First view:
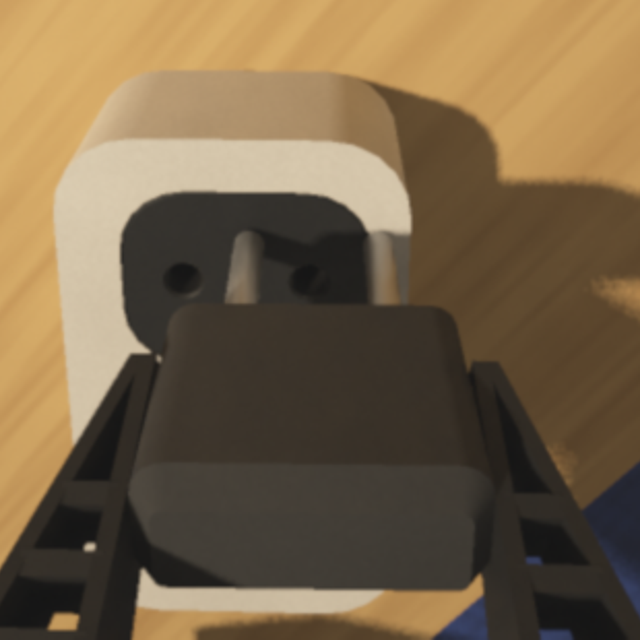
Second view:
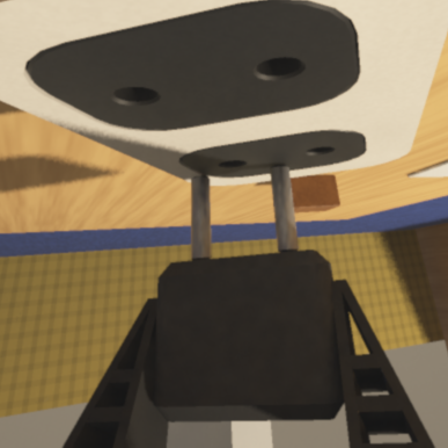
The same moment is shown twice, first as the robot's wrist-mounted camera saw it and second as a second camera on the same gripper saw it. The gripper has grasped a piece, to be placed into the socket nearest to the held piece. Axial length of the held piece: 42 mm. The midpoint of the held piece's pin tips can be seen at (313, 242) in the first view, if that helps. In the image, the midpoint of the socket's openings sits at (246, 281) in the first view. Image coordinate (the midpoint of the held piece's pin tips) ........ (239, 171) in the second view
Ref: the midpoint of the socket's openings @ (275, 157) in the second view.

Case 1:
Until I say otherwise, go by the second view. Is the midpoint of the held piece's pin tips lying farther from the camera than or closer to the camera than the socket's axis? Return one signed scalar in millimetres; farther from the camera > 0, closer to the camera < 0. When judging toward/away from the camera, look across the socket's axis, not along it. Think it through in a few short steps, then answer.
The second view: tip at (239, 171), socket at (275, 157)
The first view: tip at (313, 242), socket at (246, 281)
Let g be the gap along the axis, d the offset away from the second view's camera, and s the offset to the right in the second view
s ≈ -8.3 mm
In the second view it looks 2.3 mm out along the axis: 0.97 g + 0.23 d + 0.01 s = 2.3
In the first view it looks -6.3 mm out along the axis: 0.65 g - 0.75 d - 0.07 s = -6.3
Solving: g = 0.2 mm, d = 9.4 mm
So: 9.4

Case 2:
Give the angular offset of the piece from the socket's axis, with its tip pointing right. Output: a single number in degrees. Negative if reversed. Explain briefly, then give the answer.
Tip at (239, 171)
30 mm back along its center line: (248, 332)
If it were straight, that would be at (250, 332)
The difference has a component of 1.7 px left
At about 5.17 px/mm, that's 1.7 / 5.17 = 0.3 mm
Its back end leans asin(0.3 / 30) = 1° that way, so its tip points right
So: 1

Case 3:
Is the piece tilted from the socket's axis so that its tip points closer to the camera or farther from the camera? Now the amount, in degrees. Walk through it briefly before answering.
If it were straight, the piece would be seen about 78° from end-on
It's seen about 78° from end-on
Its back end leans 78 - 78 = 0°
So: 0°

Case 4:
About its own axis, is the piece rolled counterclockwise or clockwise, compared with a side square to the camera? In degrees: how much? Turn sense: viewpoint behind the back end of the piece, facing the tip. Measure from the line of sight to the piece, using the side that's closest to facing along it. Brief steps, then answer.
Across its tip, its midline runs from (192, 178) to (288, 165)
Square to the camera, that would run from (188, 175) to (288, 168)
So it's rolled about 16° counterclockwise
So: 16° counterclockwise

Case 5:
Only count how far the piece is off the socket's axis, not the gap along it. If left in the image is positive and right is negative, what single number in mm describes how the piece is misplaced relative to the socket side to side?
+8.3 mm

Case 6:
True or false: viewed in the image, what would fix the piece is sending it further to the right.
True
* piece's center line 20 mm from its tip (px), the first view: (312, 355)
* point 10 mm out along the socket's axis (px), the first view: (238, 334)
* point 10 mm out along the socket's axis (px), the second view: (281, 208)
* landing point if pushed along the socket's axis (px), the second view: (239, 170)
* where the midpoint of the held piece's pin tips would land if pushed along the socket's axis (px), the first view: (313, 240)
